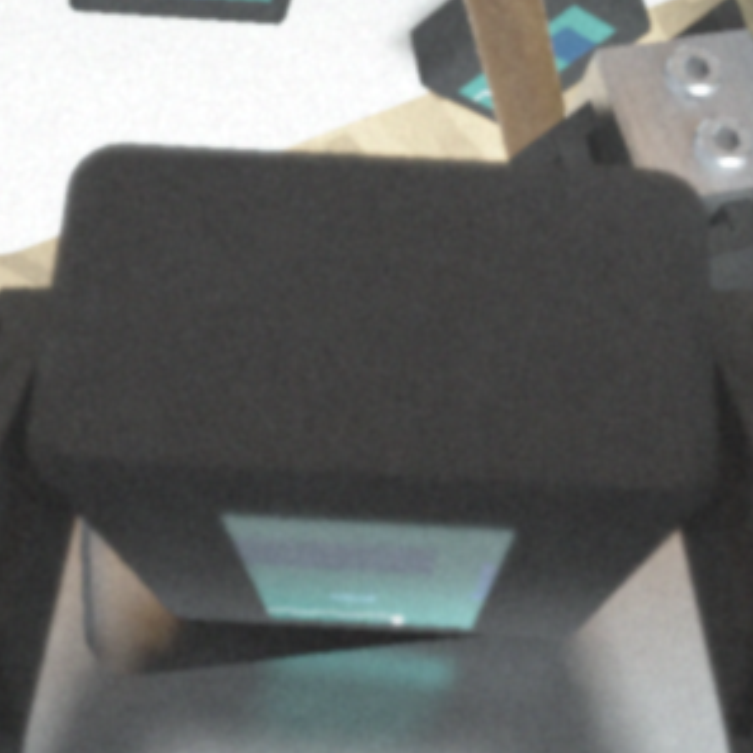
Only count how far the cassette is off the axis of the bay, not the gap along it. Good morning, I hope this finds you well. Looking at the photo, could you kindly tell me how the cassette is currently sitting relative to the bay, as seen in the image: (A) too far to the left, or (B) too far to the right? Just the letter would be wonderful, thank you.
B
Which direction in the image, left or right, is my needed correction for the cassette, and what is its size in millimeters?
Left, 5.2 mm
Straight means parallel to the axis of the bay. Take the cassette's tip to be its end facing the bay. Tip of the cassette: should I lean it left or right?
Left.
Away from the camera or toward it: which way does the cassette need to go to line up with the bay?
toward
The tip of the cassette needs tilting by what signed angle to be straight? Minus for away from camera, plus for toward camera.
+6°
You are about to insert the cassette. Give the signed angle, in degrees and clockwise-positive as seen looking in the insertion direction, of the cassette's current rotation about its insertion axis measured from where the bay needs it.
+10°
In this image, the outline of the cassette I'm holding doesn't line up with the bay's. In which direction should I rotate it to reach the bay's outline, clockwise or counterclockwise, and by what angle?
Counterclockwise, 10°.
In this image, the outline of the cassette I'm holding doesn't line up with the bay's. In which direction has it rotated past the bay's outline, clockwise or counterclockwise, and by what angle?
Clockwise, 10°.
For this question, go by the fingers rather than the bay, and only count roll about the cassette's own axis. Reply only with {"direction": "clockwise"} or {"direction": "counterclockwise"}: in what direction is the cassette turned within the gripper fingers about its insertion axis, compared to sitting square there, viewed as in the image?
{"direction": "clockwise"}
